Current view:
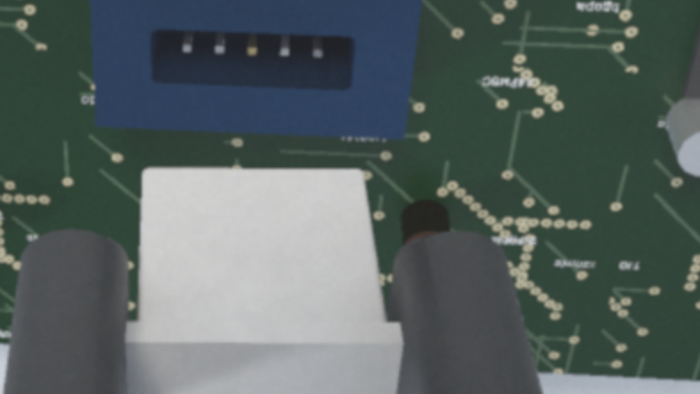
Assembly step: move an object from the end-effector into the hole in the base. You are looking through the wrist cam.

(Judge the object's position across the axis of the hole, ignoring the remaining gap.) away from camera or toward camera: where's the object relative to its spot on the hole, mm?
away from camera, 2.3 mm
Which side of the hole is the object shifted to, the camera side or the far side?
The far side, 2.3 mm.
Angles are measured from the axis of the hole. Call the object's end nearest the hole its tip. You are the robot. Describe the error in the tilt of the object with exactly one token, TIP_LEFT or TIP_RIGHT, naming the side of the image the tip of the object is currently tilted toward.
TIP_LEFT
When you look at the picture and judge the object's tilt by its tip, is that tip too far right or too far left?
The tip is too far left.
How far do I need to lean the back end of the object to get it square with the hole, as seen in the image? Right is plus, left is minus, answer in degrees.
-4°
